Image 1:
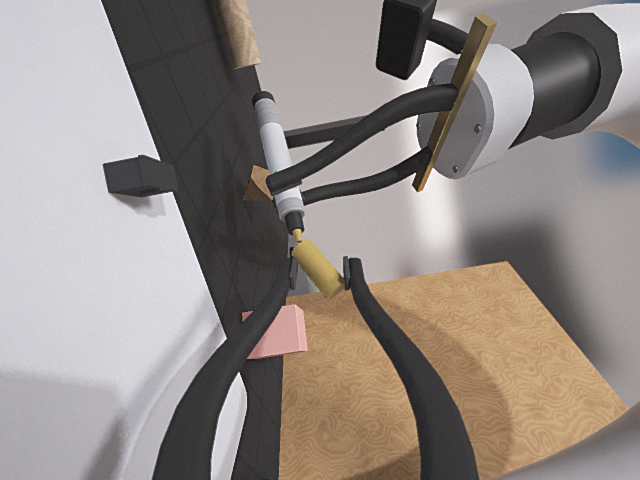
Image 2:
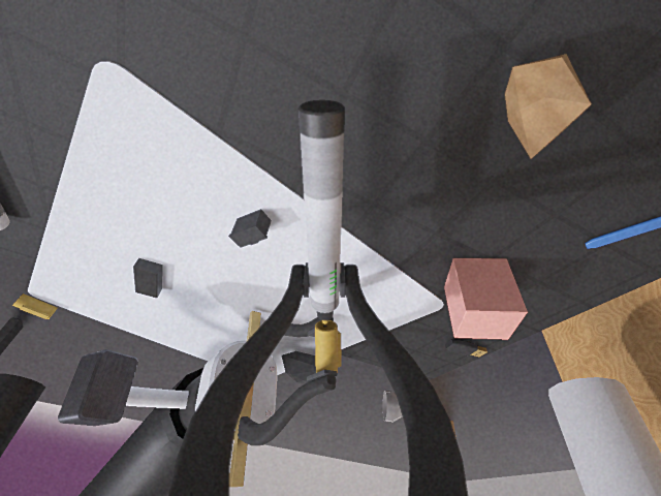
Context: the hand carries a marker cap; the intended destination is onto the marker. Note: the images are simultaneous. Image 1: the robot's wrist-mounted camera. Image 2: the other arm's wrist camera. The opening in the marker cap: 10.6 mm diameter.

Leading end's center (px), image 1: [300, 247]
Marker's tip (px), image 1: [299, 241]
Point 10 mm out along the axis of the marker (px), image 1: [303, 258]
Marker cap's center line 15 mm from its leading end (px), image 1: [318, 268]
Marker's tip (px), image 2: [325, 321]
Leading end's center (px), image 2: [326, 325]
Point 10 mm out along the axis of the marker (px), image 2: [325, 332]
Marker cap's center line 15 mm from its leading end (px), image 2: [326, 349]
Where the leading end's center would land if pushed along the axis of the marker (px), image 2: [326, 321]
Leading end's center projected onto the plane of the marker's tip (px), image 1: [299, 242]
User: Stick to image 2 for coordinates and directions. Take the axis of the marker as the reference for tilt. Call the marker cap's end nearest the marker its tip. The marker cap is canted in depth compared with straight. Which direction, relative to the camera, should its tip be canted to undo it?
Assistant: Toward the camera
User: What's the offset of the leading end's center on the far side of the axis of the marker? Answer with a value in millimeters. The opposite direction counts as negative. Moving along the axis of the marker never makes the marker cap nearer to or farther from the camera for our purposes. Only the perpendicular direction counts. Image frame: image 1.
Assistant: 0.4
